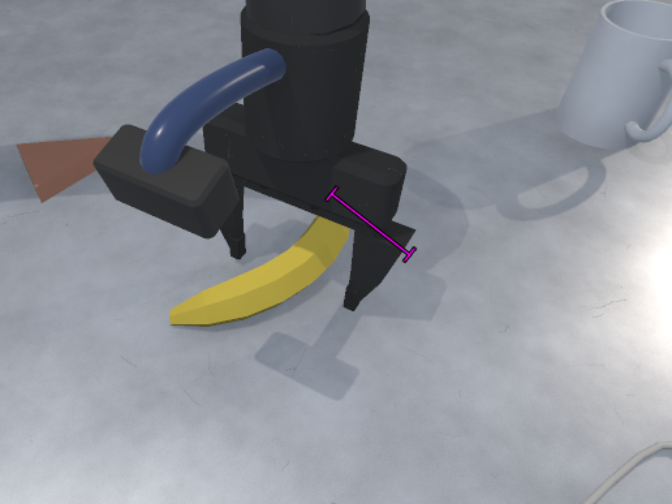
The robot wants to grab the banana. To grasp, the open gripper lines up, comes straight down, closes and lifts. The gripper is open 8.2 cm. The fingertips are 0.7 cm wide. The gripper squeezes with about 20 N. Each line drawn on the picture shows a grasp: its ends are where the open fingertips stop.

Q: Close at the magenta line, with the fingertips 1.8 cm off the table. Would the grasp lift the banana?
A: No
